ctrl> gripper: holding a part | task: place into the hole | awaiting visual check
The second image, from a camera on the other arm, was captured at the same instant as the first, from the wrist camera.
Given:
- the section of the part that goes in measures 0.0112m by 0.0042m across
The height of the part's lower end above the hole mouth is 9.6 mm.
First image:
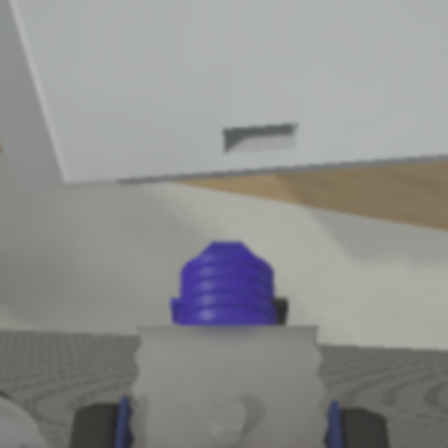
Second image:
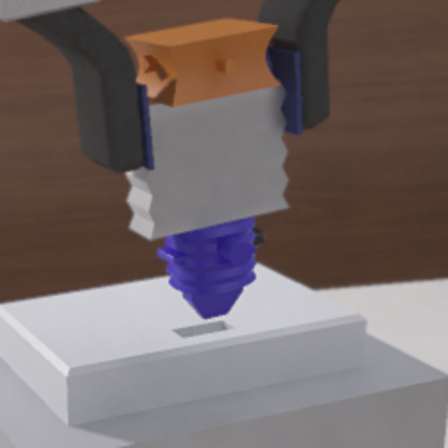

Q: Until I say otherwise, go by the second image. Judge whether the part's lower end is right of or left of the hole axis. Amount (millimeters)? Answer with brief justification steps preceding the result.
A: Tip at [214, 315], hole at [203, 329]
Gap along the axis ≈ 9.6 mm
Pushed straight in, it lands at [213, 360]
Its miss has a component of 10.4 px right
Scale that way ≈ 4.86 px/mm
Offset = 10.4 / 4.86 = 2.1 mm
Final answer: Right, 2.1 mm

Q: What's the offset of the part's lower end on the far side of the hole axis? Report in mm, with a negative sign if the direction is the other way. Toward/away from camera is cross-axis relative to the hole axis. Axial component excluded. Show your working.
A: The second image: tip at [214, 315], hole at [203, 329]
The first image: tip at [226, 244], hole at [260, 138]
Let g be the gap along the axis, d the offset away from the second image's camera, and s the offset to the right in the second image
s ≈ 2.1 mm
In the second image it looks 2.7 mm out along the axis: 0.93 g + 0.36 d = 2.7
In the first image it looks 17.6 mm out along the axis: 0.68 g - 0.58 d + 0.46 s = 17.6
Solving: g = 9.6 mm, d = -17.4 mm
Final answer: -17.4

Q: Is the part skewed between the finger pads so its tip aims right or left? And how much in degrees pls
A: Left, 1°

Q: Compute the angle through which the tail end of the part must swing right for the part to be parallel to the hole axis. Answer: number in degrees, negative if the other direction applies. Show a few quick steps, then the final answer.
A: Tip at [214, 315]
50 mm back along its center line: [200, 61]
If it were straight, that would be at [219, 58]
The difference has a component of 18.6 px left
At about 5.62 px/mm, that's 18.6 / 5.62 = 3.3 mm
Its tail end leans asin(3.3 / 50) = 4° that way, so its tip points right
Final answer: 4

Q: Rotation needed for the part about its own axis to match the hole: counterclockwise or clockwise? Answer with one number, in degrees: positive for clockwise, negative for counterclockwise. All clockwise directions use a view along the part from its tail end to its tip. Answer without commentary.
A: -1

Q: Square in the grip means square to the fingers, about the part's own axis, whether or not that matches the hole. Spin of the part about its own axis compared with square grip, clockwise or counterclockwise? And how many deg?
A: 0°

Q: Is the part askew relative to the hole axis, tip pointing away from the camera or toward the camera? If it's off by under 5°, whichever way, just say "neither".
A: neither
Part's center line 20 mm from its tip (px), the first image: [227, 338]
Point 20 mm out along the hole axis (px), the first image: [275, 226]
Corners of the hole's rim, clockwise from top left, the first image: [223, 128], [298, 122], [296, 148], [223, 153]
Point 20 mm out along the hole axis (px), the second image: [204, 240]
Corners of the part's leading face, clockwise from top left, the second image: [200, 317], [223, 311], [228, 314], [204, 320]
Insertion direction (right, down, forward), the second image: [0.06, 0.93, 0.37]
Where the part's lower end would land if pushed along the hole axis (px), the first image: [222, 205]

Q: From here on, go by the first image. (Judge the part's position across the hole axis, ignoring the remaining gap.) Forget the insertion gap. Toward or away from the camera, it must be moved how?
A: Toward the camera

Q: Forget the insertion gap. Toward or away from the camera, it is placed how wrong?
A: Too far away from the camera
